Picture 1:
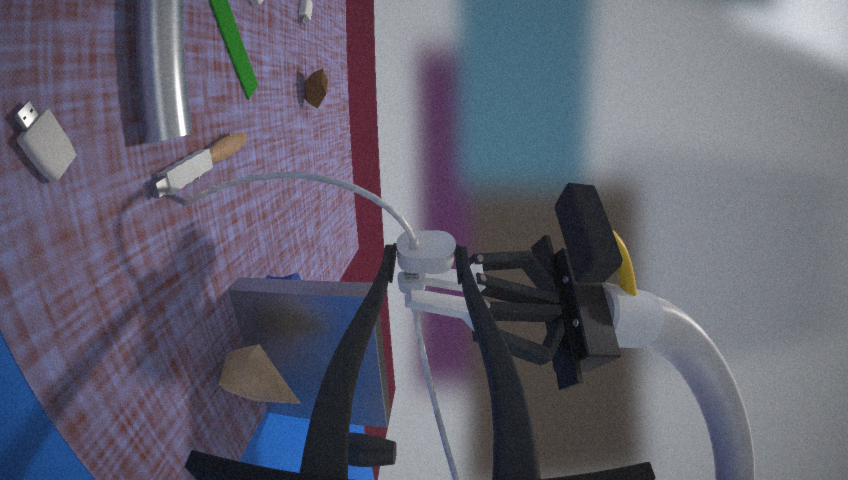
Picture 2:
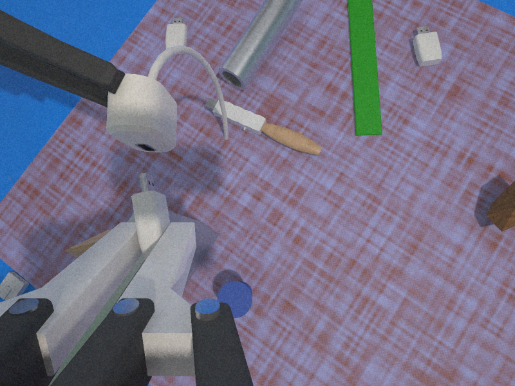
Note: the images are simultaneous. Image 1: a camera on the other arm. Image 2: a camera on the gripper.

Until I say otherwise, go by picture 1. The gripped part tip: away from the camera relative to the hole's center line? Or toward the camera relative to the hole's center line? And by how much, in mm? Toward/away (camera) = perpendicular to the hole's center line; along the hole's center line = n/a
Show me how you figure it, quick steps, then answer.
Picture 1: tip at [411, 273], hole at [413, 264]
Picture 2: tip at [145, 174], hole at [146, 147]
Let g be the gap along the axis, d the offset away from picture 1's camera, and s the offset to the right in picture 1
s ≈ -1.4 mm
In picture 1 it looks 5.0 mm out along the axis: 0.52 g - 0.86 d - 0.01 s = 5.0
In picture 2 it looks 9.2 mm out along the axis: 0.97 g - 0.08 d - 0.22 s = 9.2
Solving: g = 9.1 mm, d = -0.3 mm
Final answer: 0.3 mm toward
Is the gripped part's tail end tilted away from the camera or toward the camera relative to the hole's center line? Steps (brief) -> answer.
Tip at [411, 273]
20 mm back along its center line: [411, 284]
If it were straight, that would be at [411, 290]
The difference has a component of 6.2 px away from the camera
At about 1.54 px/mm, that's 6.2 / 1.54 = 4.0 mm
Its tail end leans asin(4.0 / 20) = 12° that way, so its tip points toward the camera
Final answer: away
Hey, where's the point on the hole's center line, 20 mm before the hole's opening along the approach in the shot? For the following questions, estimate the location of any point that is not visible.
[414, 282]
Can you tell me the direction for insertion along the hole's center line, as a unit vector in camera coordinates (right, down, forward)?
[0.02, -0.57, -0.82]
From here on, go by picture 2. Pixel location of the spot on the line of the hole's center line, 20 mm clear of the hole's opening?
[144, 206]
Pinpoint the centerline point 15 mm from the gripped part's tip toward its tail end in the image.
[153, 218]
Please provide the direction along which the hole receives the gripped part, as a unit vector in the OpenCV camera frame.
[0.00, -0.99, 0.10]
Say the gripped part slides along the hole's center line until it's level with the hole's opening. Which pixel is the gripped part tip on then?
[146, 148]
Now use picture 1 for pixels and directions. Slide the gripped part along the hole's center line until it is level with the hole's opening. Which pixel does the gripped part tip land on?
[411, 264]
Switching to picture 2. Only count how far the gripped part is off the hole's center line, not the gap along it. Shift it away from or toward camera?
Toward
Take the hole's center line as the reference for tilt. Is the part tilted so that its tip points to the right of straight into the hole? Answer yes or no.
no
